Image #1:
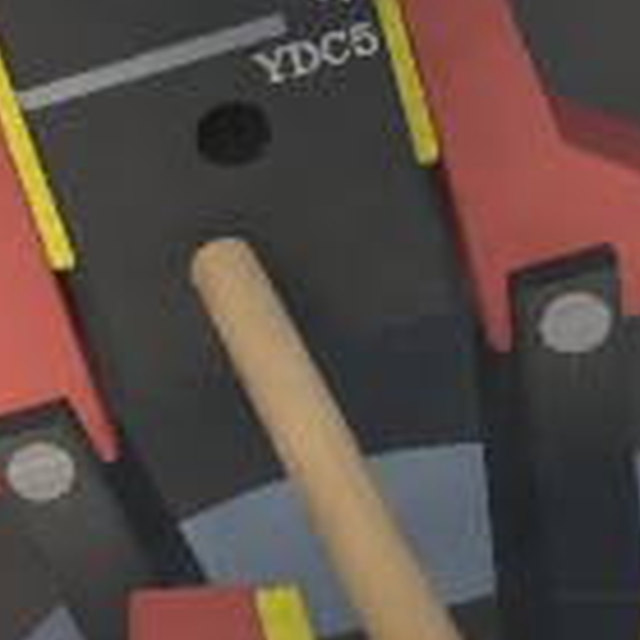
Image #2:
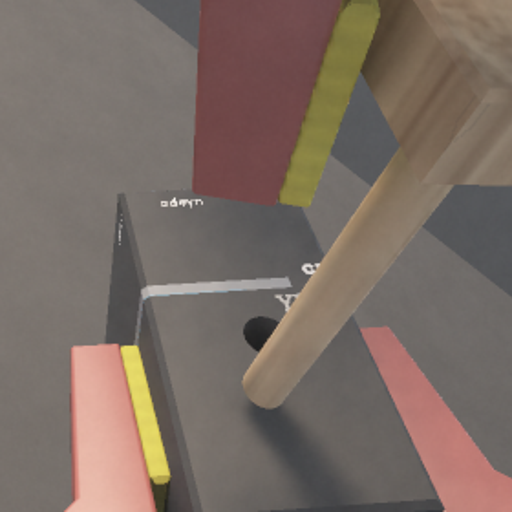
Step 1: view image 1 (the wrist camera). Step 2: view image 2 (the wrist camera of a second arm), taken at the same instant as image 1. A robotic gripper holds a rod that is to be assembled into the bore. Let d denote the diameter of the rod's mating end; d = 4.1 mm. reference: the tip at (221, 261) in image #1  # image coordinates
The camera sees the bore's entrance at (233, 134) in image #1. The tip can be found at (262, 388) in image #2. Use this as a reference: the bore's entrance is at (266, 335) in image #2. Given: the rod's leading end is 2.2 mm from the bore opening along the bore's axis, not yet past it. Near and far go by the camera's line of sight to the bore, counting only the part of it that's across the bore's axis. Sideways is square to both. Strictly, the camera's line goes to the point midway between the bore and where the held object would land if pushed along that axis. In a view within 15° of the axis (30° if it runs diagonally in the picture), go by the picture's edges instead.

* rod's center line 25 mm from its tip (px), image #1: (379, 569)
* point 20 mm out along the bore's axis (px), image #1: (303, 336)
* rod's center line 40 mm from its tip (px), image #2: (471, 105)
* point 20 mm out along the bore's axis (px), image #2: (304, 203)
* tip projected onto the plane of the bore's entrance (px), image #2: (258, 401)
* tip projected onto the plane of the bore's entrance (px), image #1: (215, 241)
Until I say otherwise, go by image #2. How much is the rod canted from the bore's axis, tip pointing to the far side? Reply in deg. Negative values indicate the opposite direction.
2
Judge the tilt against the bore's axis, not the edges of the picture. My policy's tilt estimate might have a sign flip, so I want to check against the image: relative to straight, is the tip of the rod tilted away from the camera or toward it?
The tip is tilted away from the camera.
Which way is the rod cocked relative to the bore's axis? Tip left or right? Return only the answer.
left
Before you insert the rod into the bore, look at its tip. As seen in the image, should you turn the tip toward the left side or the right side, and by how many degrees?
The right side, 10 degrees
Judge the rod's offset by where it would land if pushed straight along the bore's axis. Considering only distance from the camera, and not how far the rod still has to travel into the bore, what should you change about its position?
Move it farther from the camera
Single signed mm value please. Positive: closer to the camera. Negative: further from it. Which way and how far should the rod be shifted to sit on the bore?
-7.8
